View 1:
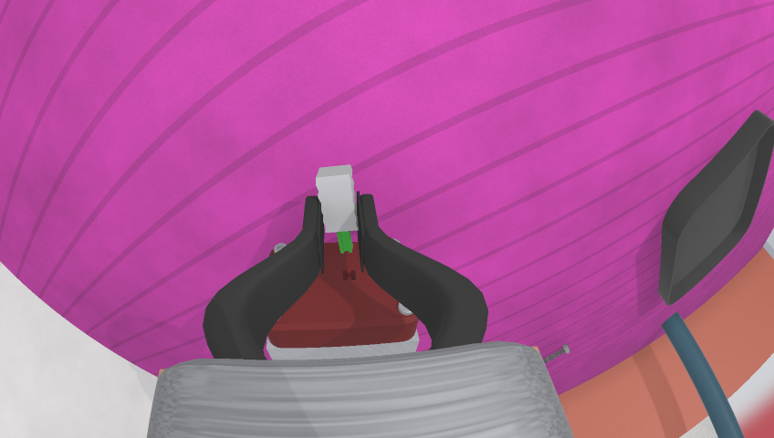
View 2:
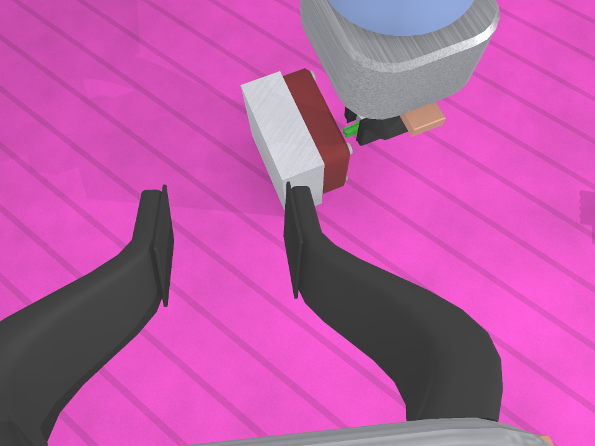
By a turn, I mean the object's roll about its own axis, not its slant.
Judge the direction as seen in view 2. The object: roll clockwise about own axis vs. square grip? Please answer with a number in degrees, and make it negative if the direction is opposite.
-5.5
